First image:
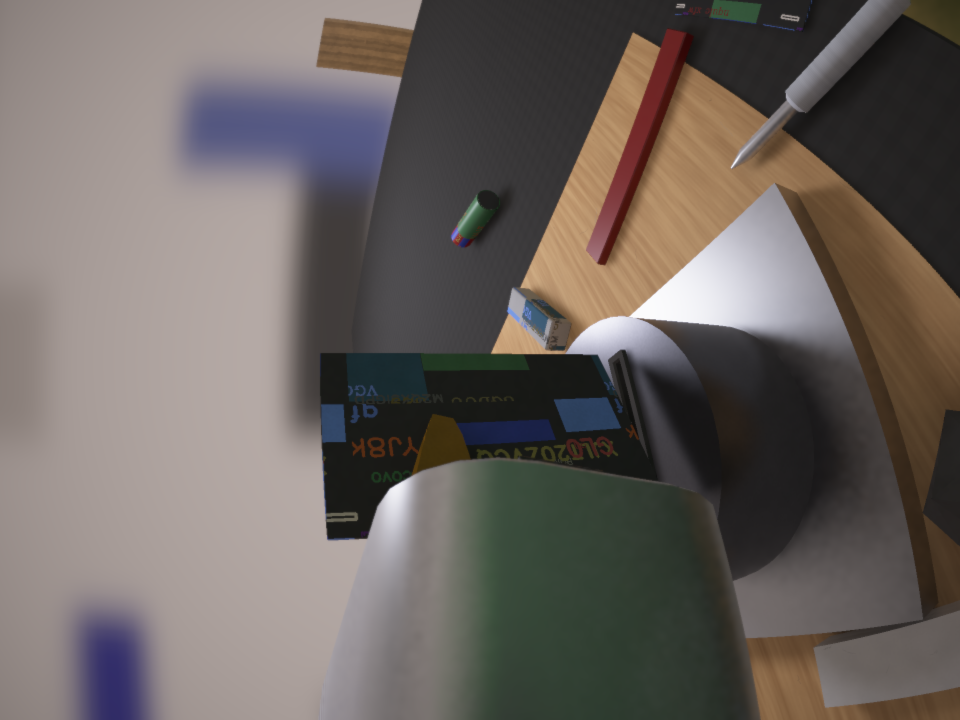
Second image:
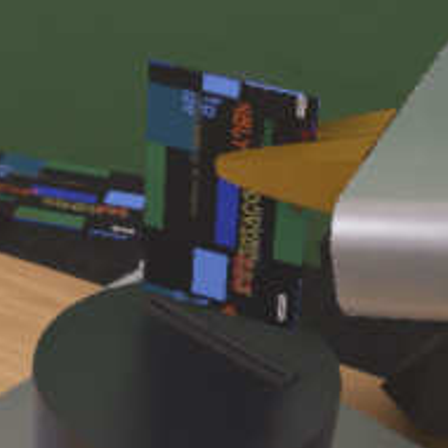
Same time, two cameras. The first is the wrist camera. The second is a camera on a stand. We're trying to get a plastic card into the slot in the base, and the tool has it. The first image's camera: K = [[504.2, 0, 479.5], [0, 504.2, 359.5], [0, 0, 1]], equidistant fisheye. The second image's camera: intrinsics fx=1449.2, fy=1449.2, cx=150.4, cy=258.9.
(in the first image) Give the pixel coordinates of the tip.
(630, 421)

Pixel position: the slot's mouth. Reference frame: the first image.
(636, 445)

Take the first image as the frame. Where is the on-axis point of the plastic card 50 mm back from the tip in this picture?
(465, 431)

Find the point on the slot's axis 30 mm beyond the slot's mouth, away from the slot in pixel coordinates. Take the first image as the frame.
(551, 451)

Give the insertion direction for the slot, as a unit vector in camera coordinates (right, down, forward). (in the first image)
[0.93, 0.02, 0.36]

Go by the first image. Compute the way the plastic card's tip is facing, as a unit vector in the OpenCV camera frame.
[0.95, 0.00, 0.32]

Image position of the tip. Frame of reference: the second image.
(217, 309)

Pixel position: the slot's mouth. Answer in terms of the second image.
(218, 336)

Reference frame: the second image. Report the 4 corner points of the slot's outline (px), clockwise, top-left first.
(152, 302), (157, 299), (287, 373), (282, 376)

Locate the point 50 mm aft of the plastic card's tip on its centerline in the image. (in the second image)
(225, 181)

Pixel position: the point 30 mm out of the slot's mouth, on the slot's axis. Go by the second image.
(226, 260)

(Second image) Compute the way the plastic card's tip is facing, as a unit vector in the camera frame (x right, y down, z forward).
[-0.03, 0.81, 0.58]

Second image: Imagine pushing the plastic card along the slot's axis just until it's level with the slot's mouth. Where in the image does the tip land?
(216, 322)

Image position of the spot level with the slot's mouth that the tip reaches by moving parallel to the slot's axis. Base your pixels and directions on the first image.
(643, 420)

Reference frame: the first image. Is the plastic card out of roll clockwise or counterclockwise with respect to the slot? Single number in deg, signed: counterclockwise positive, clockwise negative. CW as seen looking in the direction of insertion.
+18

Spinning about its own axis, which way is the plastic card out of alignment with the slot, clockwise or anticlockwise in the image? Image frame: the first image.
It's out anticlockwise.

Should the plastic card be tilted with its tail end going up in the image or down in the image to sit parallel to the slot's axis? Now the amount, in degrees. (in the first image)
Up, 1°

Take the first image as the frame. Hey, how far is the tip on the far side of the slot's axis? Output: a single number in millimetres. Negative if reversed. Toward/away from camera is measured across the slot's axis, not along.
-4.2

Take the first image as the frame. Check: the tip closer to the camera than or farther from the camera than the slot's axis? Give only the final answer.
Closer

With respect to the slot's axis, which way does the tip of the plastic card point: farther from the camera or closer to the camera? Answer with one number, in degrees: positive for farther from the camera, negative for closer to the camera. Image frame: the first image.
-3

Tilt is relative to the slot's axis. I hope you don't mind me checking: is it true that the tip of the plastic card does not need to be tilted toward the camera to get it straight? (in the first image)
Yes

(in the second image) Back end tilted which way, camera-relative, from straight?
Toward the camera.

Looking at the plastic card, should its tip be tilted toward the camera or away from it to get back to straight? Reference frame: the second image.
toward

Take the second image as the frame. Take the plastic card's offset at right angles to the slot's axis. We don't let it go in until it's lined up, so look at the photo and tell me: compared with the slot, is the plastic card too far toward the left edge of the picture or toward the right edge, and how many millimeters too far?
Toward the left edge, 1.1 mm

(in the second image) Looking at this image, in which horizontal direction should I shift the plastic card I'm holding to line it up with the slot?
To the right.
